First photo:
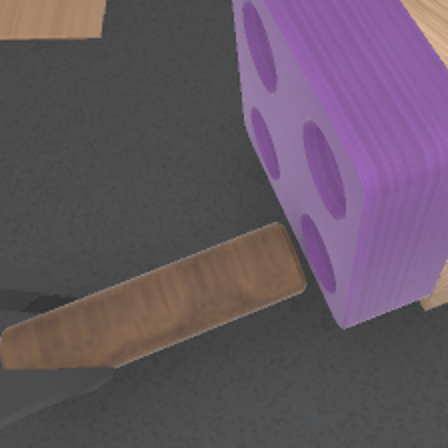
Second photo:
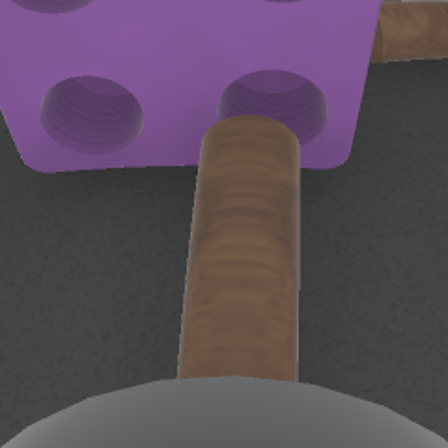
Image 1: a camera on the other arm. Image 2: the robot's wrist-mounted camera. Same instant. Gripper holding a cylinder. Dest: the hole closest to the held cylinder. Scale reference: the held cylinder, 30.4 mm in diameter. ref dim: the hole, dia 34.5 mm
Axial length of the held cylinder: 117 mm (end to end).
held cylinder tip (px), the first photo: (294, 254)
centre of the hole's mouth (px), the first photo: (318, 253)
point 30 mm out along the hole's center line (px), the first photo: (246, 280)
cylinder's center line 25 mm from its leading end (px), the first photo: (236, 278)
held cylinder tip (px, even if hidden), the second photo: (250, 143)
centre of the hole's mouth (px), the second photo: (272, 113)
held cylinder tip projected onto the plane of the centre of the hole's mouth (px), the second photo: (251, 129)
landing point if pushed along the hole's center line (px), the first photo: (311, 248)
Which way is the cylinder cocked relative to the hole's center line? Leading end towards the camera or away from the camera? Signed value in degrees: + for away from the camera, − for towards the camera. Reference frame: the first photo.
-6
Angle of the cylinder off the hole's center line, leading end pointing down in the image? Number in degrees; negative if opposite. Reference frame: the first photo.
-2
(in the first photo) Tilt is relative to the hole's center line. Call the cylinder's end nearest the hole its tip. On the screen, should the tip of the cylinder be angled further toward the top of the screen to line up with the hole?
No
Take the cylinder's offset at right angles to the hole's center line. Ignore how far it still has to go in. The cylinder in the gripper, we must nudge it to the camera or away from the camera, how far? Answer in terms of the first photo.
To the camera, 9 mm.
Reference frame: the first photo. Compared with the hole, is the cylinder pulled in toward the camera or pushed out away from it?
Pushed out
